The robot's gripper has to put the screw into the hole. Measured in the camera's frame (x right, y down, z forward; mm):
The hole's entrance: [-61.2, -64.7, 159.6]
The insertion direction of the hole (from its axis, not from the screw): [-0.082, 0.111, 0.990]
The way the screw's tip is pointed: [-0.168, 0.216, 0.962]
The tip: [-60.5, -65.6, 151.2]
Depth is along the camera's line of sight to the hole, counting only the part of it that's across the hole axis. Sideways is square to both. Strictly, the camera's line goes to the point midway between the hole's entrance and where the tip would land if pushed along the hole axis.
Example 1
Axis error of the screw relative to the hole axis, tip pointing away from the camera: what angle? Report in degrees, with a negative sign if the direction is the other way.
-3

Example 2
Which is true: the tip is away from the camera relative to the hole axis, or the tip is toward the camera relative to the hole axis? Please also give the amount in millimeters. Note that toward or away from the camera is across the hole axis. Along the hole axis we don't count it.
0 mm

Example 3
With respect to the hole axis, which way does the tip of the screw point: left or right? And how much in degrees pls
7 degrees left
